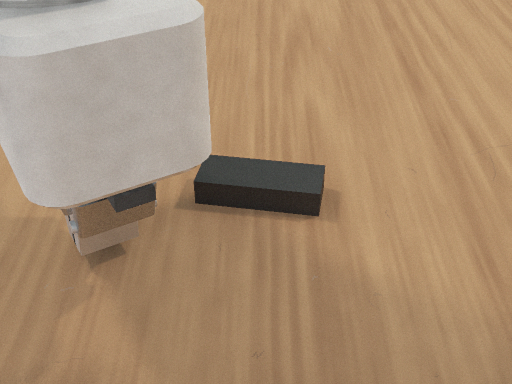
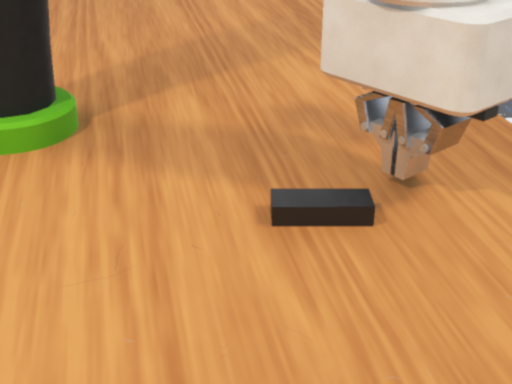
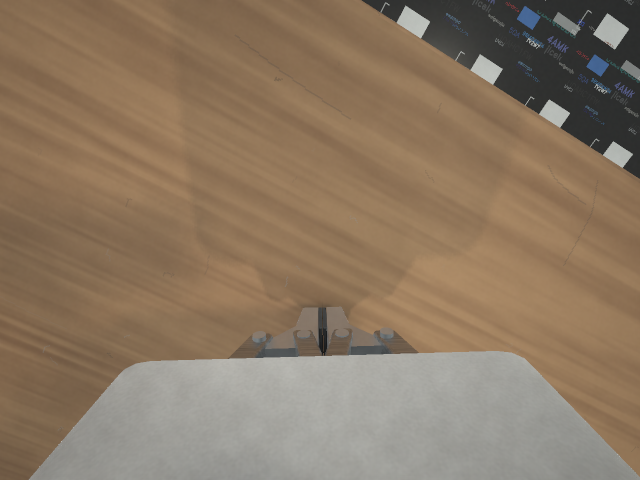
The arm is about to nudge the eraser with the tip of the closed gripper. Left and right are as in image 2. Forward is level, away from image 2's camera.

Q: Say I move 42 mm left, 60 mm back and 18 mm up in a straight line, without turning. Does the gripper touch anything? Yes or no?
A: No
